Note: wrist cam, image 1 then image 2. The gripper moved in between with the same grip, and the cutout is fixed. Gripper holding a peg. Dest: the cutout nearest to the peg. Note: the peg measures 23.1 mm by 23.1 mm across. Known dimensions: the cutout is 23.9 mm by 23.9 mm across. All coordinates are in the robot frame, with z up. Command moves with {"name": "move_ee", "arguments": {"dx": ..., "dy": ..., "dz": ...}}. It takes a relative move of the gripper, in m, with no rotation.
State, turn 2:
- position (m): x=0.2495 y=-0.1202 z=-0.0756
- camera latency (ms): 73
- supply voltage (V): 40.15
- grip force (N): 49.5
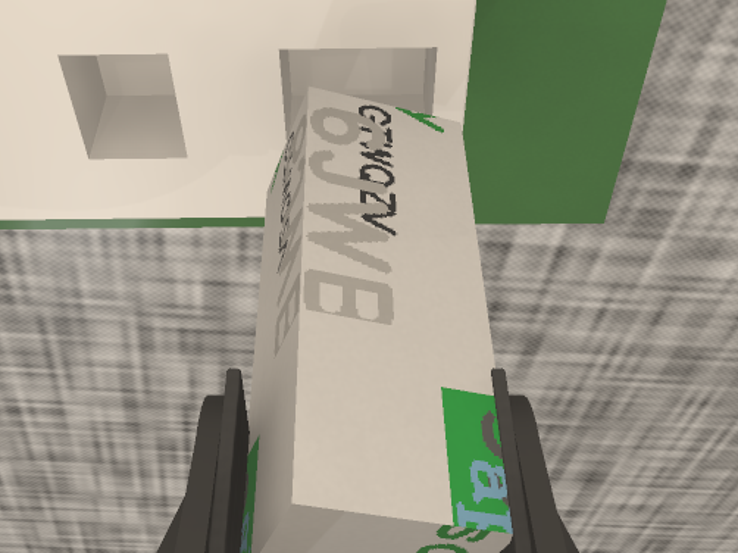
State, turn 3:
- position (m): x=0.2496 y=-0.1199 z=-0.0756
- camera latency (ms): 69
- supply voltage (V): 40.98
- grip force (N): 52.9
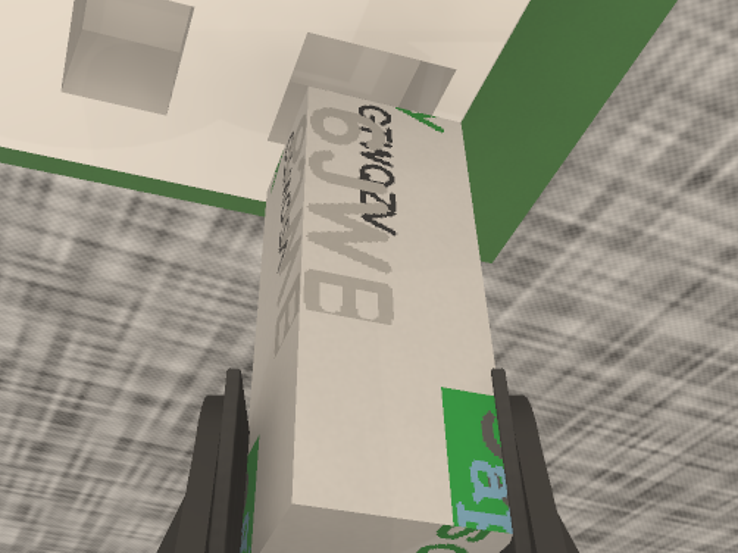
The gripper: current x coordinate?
0.2496

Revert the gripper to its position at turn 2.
{"name": "move_ee", "arguments": {"dx": -0.0001, "dy": -0.0003, "dz": 0.0000}}

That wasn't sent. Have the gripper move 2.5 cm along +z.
{"name": "move_ee", "arguments": {"dx": 0.0000, "dy": 0.0000, "dz": 0.0250}}
